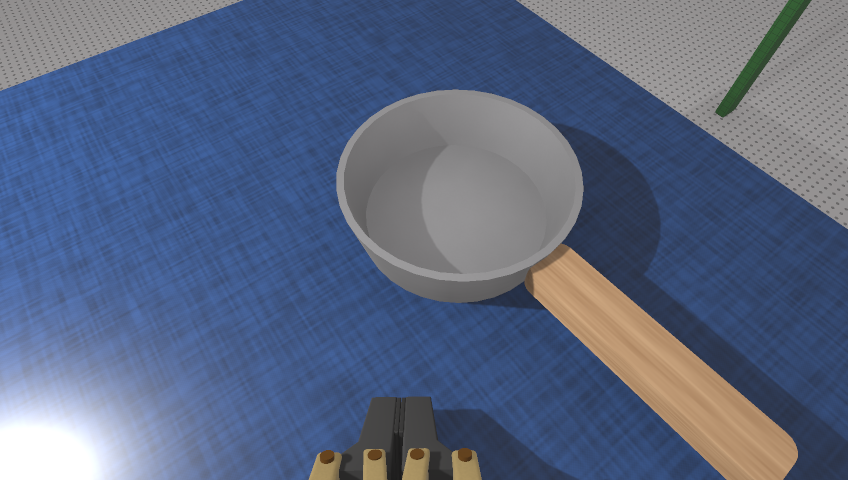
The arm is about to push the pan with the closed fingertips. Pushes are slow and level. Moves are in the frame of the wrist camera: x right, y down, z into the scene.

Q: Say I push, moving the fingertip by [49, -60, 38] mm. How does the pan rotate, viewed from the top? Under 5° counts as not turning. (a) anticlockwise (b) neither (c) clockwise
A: a

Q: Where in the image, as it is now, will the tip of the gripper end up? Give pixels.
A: [508, 264]

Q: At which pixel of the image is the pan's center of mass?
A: [470, 214]

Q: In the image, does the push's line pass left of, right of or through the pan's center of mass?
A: Right of it

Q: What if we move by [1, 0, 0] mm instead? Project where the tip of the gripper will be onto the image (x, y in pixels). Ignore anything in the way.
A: [404, 422]

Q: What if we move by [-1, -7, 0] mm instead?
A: [400, 405]
